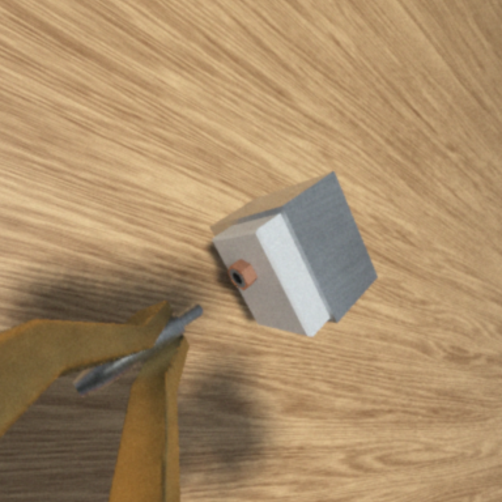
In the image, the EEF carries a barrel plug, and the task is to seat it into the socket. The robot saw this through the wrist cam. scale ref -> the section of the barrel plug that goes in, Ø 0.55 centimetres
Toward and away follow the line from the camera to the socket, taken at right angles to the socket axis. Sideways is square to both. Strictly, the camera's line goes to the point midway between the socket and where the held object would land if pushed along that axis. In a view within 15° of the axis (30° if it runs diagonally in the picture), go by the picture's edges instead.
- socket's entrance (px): (237, 278)
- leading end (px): (200, 308)
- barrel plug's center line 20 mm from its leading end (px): (157, 336)
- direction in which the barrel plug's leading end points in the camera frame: [0.71, -0.41, 0.57]
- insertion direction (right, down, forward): [0.71, -0.51, 0.49]
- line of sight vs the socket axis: 64°
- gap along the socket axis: 22 mm
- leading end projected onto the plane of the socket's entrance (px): (238, 278)
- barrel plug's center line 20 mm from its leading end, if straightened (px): (158, 340)

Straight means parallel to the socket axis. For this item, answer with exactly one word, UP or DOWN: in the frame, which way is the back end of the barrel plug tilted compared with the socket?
UP

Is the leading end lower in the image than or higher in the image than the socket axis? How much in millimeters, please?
0 mm

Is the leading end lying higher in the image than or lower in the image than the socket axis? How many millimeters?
0 mm

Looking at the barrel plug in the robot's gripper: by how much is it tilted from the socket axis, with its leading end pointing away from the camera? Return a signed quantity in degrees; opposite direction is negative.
6

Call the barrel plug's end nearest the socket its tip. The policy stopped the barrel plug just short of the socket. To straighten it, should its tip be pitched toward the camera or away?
Its tip should be pitched toward the camera.
